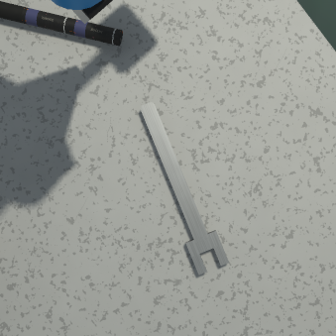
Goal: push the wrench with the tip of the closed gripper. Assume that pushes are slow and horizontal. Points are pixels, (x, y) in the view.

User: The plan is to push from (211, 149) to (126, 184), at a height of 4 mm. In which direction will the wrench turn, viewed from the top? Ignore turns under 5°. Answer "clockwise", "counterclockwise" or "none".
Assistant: counterclockwise
